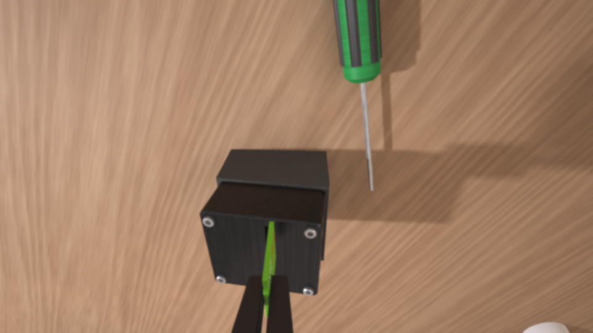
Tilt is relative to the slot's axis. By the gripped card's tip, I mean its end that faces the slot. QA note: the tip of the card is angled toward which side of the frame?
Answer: Left

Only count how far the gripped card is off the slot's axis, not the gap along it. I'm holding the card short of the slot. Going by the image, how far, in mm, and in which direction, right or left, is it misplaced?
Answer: 1.4 mm, right

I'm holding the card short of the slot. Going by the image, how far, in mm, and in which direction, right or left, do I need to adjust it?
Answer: 1.4 mm, left

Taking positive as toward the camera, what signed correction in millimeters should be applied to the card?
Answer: -12.2 mm

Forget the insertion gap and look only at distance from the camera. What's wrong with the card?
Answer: Too close to the camera.
